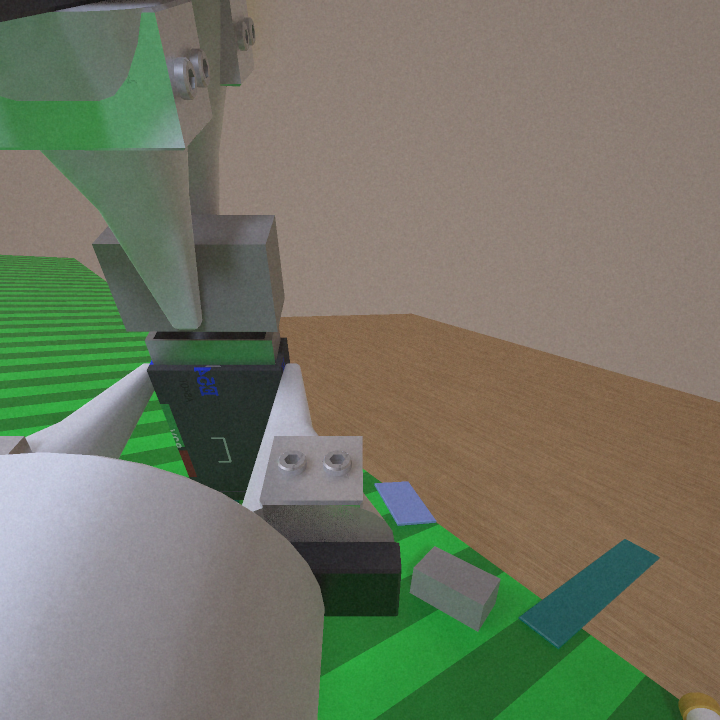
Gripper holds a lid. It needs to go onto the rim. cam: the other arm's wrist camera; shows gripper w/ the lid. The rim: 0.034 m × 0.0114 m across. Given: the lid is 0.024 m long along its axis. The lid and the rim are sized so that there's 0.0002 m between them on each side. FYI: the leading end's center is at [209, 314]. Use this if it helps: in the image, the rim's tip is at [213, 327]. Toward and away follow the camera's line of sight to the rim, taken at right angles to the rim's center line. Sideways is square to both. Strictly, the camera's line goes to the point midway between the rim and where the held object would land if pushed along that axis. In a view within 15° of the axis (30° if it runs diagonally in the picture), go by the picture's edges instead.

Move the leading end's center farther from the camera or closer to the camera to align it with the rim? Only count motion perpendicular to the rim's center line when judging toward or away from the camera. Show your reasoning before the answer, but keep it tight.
Leading end at [209, 314], rim at [213, 327]
Gap along the axis ≈ 6.0 mm
Pushed straight on, it lands at [214, 332]
Its miss has a component of 5.0 px closer to the camera
Scale that way ≈ 2.13 px/mm
Offset = 5.0 / 2.13 = 2.3 mm
Answer: farther

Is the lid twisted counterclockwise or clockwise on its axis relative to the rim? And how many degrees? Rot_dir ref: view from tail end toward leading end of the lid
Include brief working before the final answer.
Across its leading end, its midline runs from [137, 314] to [281, 314]
Matched to the rim, that would run from [137, 314] to [281, 314]
So it's rolled about 0°
Answer: 0°

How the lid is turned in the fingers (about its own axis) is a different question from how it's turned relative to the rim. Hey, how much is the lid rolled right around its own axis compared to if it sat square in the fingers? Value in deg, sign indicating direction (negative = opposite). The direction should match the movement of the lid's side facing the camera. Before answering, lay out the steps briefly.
Across its leading end, its midline runs from [137, 314] to [281, 314]
Square in the fingers, that would run from [137, 314] to [281, 314]
So it's rolled about 0°
Answer: 0

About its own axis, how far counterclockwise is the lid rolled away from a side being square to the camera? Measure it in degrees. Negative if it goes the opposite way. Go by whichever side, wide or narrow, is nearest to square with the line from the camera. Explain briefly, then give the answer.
Across its leading end, its midline runs from [137, 314] to [281, 314]
Square to the camera, that would run from [133, 330] to [279, 300]
So it's rolled about 21° clockwise
Answer: -21

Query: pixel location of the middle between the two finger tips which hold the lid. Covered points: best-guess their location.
[199, 302]

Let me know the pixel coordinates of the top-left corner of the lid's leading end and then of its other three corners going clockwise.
[147, 298], [284, 298], [277, 332], [127, 332]

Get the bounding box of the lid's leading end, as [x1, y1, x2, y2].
[127, 298, 284, 332]

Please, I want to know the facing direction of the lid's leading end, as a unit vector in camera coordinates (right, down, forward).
[0.00, 0.76, 0.66]
